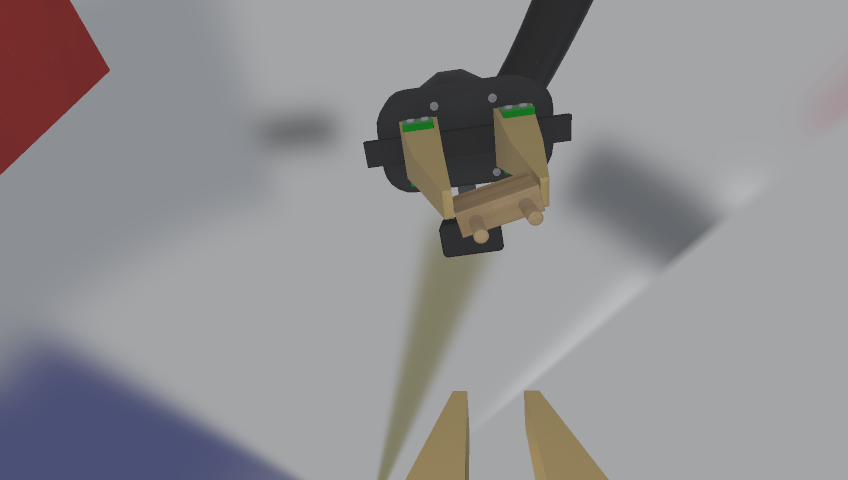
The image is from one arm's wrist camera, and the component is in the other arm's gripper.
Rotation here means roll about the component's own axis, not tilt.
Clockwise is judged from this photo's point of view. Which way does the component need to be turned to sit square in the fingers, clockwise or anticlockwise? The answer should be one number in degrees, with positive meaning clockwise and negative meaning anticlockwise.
+12

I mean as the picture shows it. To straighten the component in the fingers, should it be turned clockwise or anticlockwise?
clockwise

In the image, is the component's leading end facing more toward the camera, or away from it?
toward

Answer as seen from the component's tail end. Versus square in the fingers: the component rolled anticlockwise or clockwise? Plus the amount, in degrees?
clockwise, 12°

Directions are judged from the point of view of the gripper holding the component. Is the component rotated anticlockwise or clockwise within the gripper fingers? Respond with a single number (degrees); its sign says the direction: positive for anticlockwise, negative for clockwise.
-12
